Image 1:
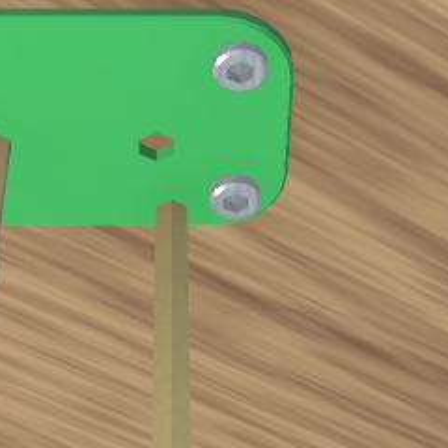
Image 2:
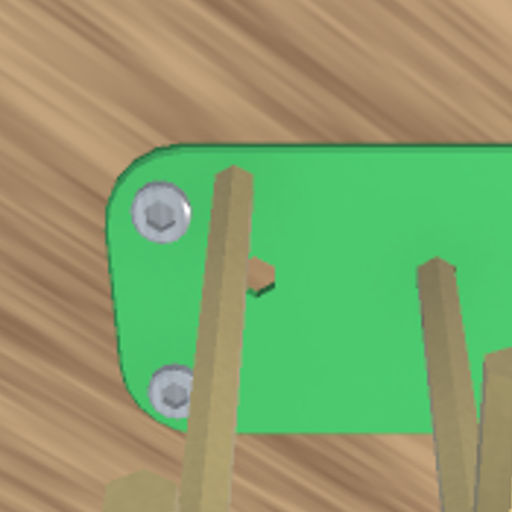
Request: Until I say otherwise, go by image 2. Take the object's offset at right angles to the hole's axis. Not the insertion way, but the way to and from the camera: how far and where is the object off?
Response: 9 mm too close to the camera
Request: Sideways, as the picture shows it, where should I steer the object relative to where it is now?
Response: Further right
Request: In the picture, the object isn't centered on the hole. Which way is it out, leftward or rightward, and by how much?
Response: Leftward, 3 mm
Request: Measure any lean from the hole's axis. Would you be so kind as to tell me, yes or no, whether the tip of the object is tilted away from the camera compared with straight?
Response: No
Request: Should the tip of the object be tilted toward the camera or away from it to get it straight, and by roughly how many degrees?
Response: Away from the camera, 10.4°
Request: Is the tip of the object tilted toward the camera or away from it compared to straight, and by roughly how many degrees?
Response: Toward the camera, 10.4°
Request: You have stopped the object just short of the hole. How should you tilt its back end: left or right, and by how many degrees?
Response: Left, 1.7°
